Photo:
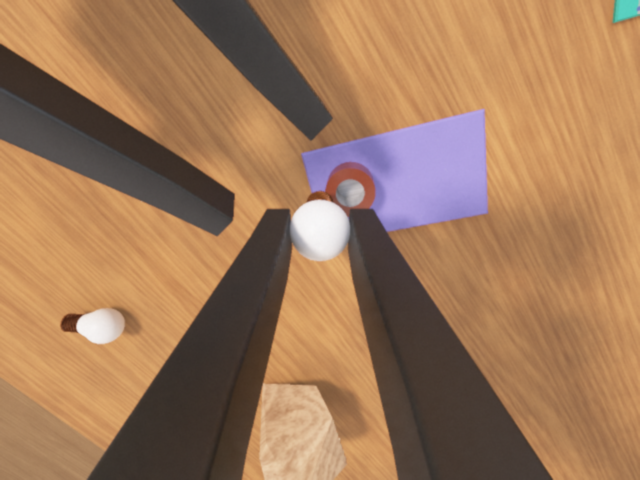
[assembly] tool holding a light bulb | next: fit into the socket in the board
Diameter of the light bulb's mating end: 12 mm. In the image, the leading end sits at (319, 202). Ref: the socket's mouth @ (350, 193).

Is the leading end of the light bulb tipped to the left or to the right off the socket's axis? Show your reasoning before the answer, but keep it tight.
Leading end at (319, 202)
30 mm back along its center line: (319, 236)
If it were straight, that would be at (311, 232)
The difference has a component of 9.0 px to the right
At about 2.87 px/mm, that's 9.0 / 2.87 = 3.1 mm
Its back end leans asin(3.1 / 30) = 6° that way, so its leading end points to the left
So: Left

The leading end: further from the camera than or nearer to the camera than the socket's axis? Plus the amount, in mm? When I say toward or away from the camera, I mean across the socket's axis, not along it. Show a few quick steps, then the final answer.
Leading end at (319, 202), socket at (350, 193)
Gap along the axis ≈ 9.3 mm
Pushed straight in, it lands at (321, 196)
Its miss has a component of 7.3 px further from the camera
Scale that way ≈ 2.11 px/mm
Offset = 7.3 / 2.11 = 3.5 mm
So: Further, 3.5 mm

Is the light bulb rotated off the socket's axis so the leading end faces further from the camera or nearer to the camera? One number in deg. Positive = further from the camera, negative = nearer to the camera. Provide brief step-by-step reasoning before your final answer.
If it were straight, the light bulb would be seen about 20° from end-on
It's seen about 23° from end-on
Its back end leans 23 - 20 = 3° further from the camera, so its leading end points nearer to the camera
So: -3
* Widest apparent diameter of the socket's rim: 28 px
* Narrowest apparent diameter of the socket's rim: 27 px
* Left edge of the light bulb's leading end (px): (306, 201)
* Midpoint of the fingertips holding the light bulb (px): (319, 230)
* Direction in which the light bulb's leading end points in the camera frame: [0.00, -0.49, 0.87]
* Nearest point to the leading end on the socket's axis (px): (349, 200)
